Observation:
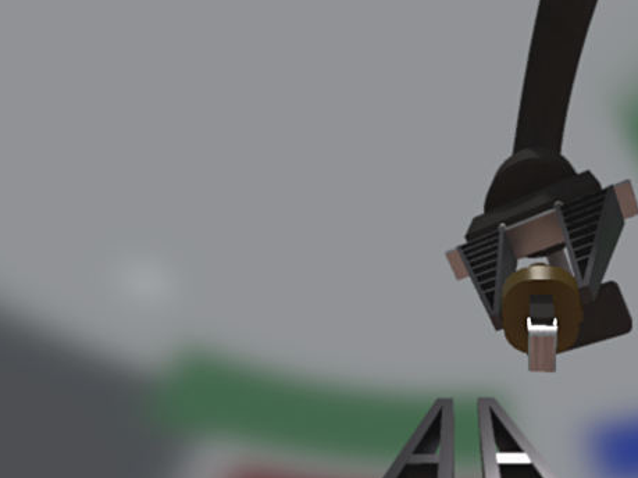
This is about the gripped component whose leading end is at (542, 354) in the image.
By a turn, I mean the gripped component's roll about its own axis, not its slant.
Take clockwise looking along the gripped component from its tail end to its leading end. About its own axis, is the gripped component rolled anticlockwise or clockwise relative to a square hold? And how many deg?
anticlockwise, 20 deg
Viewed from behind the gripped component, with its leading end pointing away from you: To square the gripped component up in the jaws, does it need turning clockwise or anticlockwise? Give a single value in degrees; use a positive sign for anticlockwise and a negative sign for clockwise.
-20
